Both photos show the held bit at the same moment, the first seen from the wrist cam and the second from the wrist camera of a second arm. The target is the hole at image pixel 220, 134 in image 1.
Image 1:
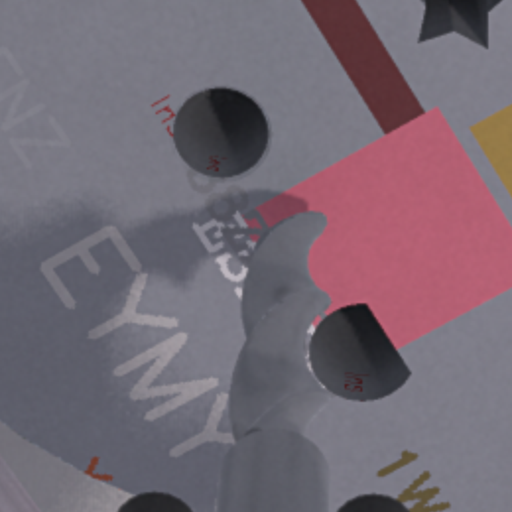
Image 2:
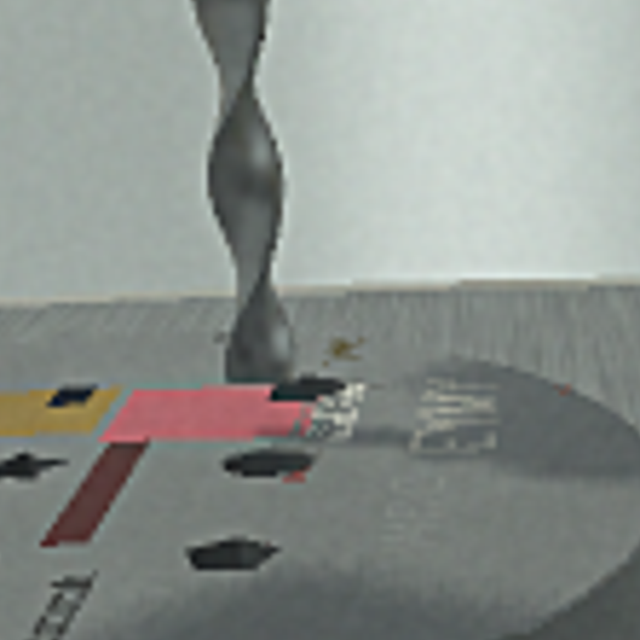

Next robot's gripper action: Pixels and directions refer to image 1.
Tilt the held bit's back end 2.8° farther from the camera, pivoting on its leading end. Move the held bit 7 mm left and 7 mm closer to the camera. Then push it straight in.
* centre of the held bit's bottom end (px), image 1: x=290, y=235
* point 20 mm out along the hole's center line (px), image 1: x=206, y=222
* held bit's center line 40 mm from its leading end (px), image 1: x=277, y=443
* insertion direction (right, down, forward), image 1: [0.00, -0.29, 0.96]
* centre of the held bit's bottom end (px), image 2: x=262, y=379
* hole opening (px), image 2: x=269, y=461
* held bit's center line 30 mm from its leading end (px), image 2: x=235, y=63
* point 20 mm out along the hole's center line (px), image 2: x=256, y=243
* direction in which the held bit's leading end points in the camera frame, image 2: [0.04, 0.91, 0.41]
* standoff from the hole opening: 5 mm
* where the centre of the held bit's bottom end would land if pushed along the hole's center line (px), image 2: x=265, y=431
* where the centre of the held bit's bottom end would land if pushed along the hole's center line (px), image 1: x=291, y=212
